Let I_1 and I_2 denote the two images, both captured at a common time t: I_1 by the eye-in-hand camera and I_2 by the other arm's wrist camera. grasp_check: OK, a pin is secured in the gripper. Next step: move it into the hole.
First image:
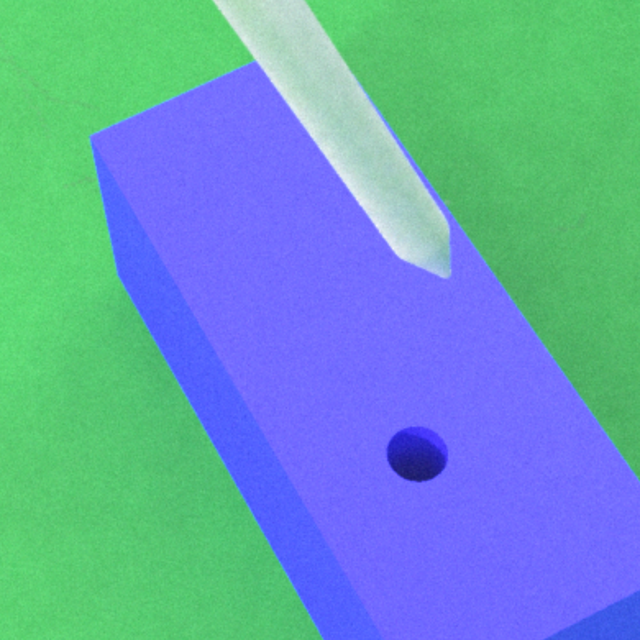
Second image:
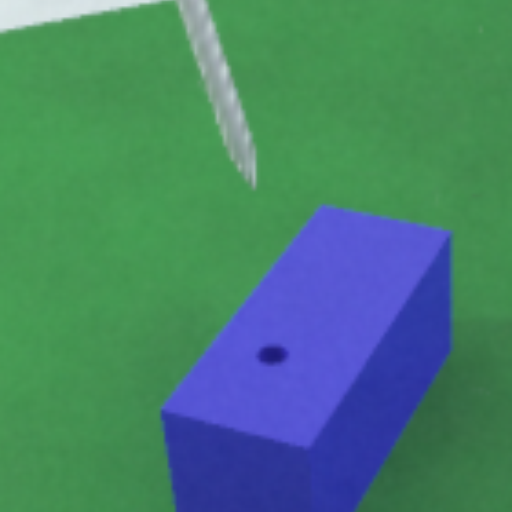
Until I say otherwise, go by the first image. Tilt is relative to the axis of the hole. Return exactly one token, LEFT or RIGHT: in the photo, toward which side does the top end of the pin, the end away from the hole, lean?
LEFT
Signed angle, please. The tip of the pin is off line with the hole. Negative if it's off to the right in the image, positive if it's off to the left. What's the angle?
-19.8°
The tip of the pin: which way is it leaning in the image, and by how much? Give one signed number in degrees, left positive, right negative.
-19.8°
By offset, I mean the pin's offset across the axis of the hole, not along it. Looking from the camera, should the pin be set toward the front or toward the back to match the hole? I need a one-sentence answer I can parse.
It should be set toward the back.
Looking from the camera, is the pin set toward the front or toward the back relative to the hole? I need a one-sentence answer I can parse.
It is set toward the front.
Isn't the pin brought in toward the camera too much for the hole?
Yes
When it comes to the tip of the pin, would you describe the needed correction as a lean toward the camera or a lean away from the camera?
Toward
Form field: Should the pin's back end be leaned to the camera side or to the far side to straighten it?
The back end should be leaned 5.2° to the far side.
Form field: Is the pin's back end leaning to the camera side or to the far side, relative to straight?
The back end leans 5.2° to the camera side.
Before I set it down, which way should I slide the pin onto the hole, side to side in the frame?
Left
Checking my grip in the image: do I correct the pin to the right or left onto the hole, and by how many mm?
Left, 0.8 mm
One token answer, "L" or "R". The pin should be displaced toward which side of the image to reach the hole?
L
